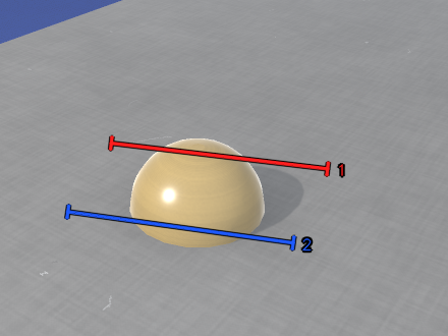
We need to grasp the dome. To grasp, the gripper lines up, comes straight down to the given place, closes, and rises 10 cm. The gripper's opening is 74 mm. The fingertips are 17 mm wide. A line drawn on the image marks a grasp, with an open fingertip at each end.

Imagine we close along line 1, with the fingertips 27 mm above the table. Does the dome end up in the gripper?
No.
